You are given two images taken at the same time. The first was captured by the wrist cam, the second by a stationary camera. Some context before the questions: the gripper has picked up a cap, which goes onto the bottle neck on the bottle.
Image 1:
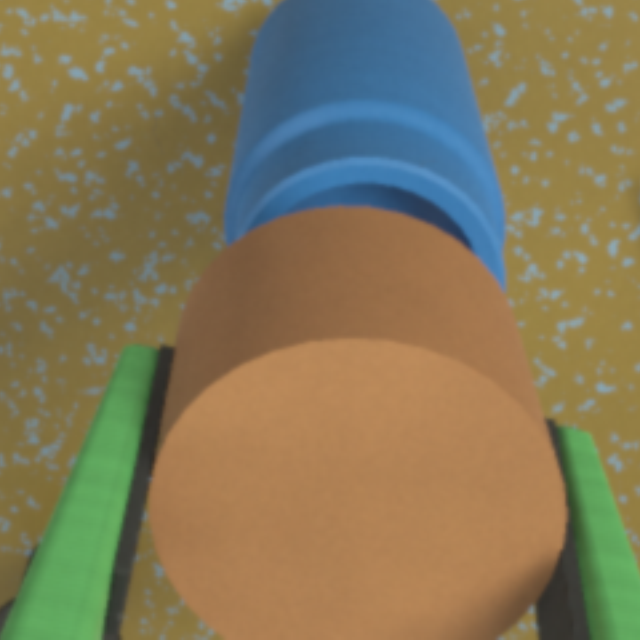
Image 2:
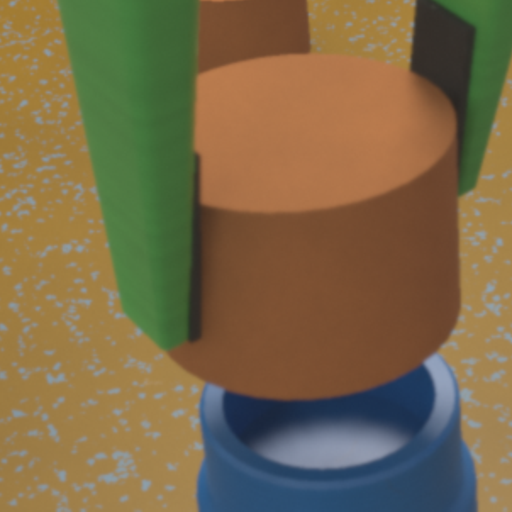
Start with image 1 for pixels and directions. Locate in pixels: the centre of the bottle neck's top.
[365, 284]
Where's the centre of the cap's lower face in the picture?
[346, 359]
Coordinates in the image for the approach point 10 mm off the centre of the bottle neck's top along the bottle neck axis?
[367, 324]
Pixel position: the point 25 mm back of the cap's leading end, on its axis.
[353, 493]
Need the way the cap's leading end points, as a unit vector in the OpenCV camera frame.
[0.07, -0.31, 0.95]
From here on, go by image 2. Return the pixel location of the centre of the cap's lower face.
[306, 304]
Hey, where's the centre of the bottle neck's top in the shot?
[328, 395]
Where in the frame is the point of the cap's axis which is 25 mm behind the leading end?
[294, 151]
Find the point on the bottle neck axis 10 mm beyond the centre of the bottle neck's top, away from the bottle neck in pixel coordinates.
[323, 341]
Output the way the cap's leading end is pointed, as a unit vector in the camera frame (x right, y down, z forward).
[0.09, 0.88, 0.47]
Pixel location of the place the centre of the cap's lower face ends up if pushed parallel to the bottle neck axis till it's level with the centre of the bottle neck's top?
[315, 405]
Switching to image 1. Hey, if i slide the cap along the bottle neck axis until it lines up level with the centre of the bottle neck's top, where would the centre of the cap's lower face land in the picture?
[345, 283]
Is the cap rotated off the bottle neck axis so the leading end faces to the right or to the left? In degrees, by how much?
left, 1°
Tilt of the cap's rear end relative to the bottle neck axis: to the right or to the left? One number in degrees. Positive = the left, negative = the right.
-1
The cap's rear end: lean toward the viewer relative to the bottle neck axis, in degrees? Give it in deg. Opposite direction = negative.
1
